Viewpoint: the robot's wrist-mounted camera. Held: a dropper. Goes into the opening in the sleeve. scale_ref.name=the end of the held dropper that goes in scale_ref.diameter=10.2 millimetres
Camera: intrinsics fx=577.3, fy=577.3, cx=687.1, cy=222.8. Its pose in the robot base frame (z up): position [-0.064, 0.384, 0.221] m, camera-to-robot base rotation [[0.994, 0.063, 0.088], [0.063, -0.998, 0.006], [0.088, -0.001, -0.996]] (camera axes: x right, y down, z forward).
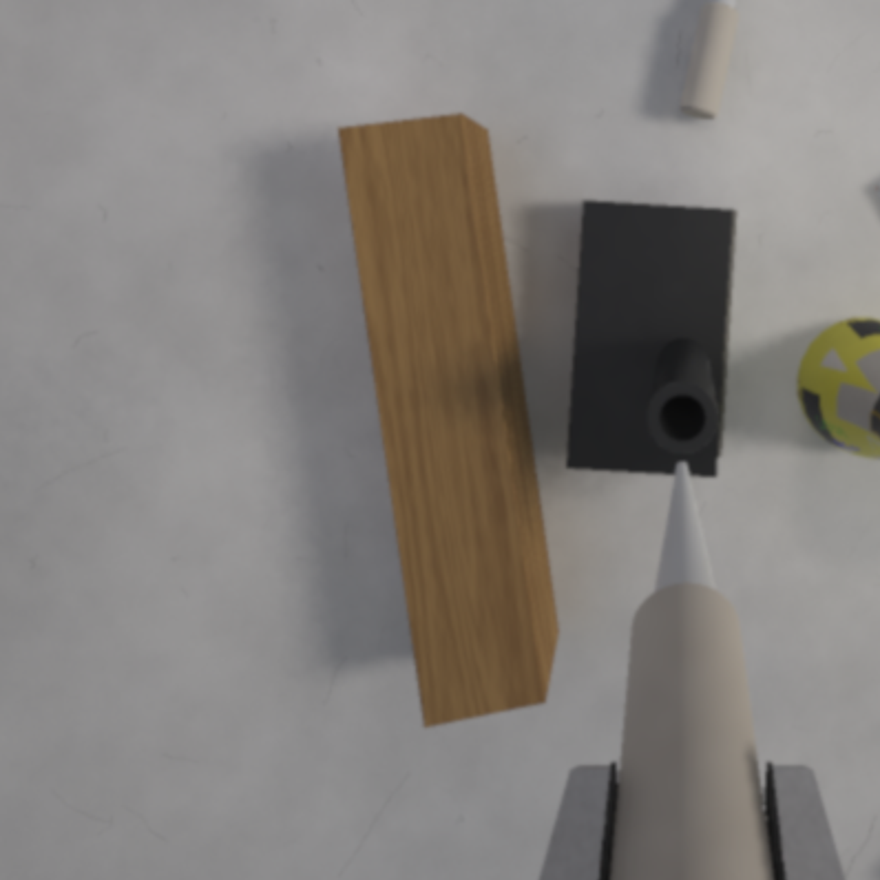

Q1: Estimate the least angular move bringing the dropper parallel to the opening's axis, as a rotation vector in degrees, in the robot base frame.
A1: [-10, -2, -1]
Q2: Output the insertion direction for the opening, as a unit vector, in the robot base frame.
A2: [0.08, 0.00, -1.00]
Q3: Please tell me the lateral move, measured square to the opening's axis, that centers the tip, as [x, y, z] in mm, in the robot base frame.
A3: [0.0, 0.0, 0.0]
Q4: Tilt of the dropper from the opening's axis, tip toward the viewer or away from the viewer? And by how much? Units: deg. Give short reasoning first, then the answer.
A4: If it were straight, the dropper would be seen about 22° from end-on
It's seen about 33° from end-on
Its rear end leans 33 - 22 = 11° away from the viewer, so its tip points toward the viewer
So: 11 deg toward
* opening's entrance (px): [682, 417]
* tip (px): [681, 466]
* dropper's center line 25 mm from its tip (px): [684, 559]
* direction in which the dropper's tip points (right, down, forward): [-0.02, -0.17, 0.99]
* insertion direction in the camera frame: [0.00, 0.01, 1.00]
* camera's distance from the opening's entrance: 15.2 cm
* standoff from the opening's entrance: 29.2 mm
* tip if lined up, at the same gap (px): [681, 466]
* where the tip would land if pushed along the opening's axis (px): [682, 417]
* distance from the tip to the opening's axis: 0.0 mm
